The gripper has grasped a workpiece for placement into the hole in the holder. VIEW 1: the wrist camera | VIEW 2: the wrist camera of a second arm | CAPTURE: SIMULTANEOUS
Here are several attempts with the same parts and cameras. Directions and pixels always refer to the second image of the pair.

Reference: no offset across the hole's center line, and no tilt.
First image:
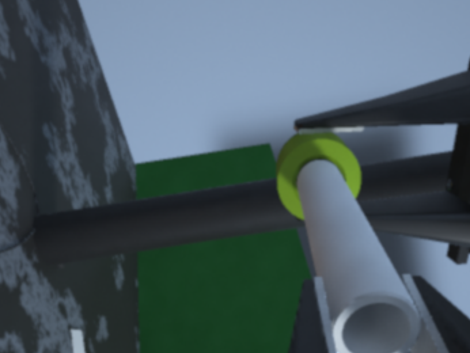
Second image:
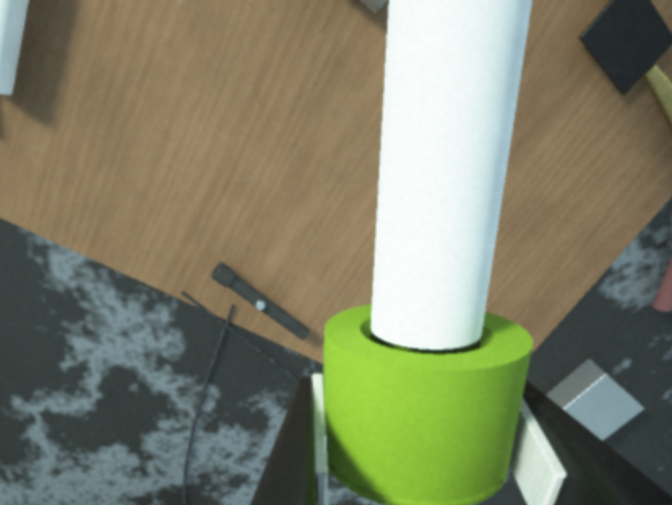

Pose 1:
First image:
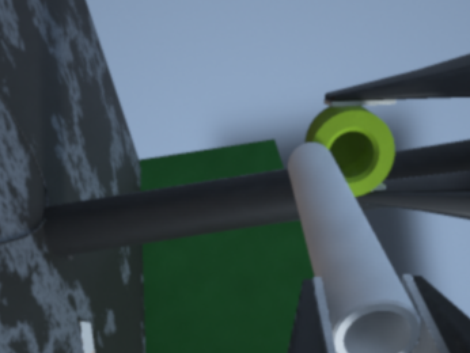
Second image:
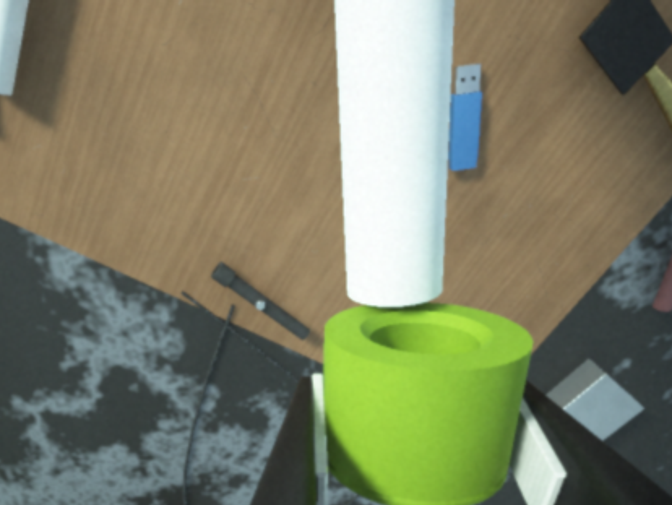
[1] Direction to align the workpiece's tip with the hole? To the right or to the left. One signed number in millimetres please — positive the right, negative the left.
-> 5.7
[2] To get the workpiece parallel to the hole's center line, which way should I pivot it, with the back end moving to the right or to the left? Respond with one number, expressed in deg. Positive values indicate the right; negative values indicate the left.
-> 4.0
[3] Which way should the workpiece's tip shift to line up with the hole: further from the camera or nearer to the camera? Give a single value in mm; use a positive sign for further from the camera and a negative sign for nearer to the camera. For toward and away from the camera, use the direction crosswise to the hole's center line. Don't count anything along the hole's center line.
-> -14.8
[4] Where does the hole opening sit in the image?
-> (425,330)
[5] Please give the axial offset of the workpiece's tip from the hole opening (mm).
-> 2.2 mm

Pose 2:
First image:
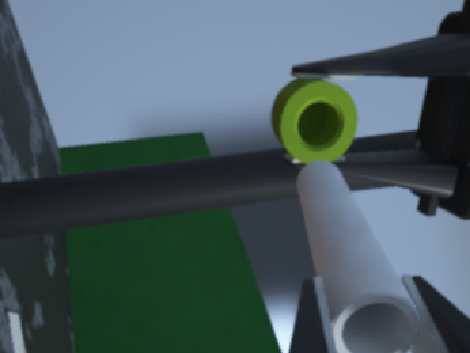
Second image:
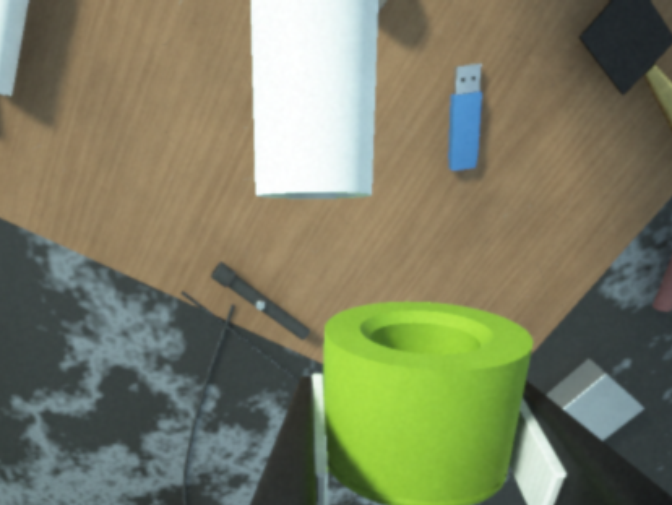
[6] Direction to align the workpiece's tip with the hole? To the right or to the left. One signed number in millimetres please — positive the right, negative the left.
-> 18.0
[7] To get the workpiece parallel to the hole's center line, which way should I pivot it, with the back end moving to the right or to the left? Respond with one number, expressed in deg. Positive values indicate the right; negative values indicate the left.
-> 1.1
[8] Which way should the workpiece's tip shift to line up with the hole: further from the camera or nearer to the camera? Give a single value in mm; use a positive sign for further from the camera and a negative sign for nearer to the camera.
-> -1.3
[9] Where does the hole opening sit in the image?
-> (425,330)
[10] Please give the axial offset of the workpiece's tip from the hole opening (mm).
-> 19.8 mm
